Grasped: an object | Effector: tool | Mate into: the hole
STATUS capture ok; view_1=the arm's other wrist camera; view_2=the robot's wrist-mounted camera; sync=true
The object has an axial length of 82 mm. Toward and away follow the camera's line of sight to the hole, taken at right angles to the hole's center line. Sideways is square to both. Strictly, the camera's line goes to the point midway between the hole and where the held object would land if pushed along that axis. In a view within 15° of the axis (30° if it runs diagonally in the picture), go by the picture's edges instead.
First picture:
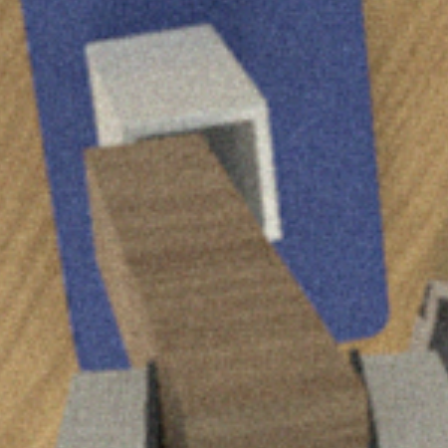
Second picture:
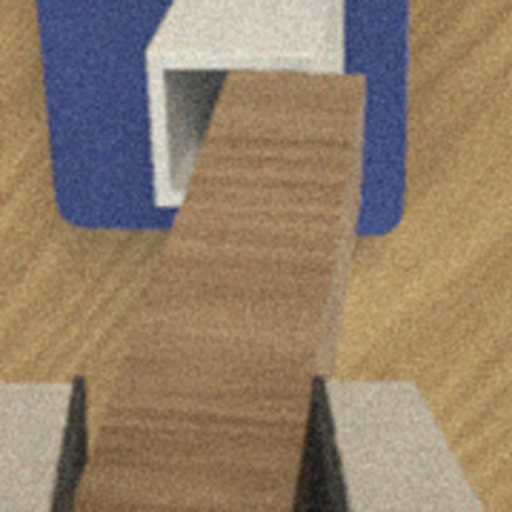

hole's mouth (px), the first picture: [201, 183]
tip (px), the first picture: [147, 196]
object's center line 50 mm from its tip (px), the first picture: [214, 339]
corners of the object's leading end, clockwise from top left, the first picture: [83, 148], [199, 133], [210, 243], [96, 259]
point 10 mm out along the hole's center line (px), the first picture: [215, 209]
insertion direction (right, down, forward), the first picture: [-0.09, -0.29, 0.95]
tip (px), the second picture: [296, 133]
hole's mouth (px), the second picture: [233, 133]
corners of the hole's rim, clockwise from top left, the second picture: [162, 68], [299, 69], [301, 196], [170, 193]
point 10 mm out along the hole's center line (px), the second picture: [221, 166]
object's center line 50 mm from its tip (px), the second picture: [238, 367]
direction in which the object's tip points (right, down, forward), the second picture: [0.15, -0.50, 0.85]
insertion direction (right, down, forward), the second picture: [0.15, -0.46, 0.88]
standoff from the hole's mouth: 0.5 mm
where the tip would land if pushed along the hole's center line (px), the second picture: [296, 131]
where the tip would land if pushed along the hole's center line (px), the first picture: [147, 195]

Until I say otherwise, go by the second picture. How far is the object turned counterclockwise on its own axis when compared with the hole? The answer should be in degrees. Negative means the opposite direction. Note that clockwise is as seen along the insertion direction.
-2

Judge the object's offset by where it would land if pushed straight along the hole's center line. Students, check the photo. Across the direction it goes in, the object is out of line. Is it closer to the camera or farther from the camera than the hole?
Closer

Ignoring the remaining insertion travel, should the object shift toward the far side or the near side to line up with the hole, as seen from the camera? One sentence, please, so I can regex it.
It should shift toward the far side.

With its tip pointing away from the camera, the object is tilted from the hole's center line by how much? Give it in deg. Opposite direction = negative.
-3

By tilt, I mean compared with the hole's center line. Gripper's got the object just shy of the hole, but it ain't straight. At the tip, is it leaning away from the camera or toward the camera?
Toward

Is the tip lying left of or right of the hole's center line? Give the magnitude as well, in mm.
right, 7.1 mm

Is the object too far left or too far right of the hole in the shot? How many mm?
Right, 7.1 mm
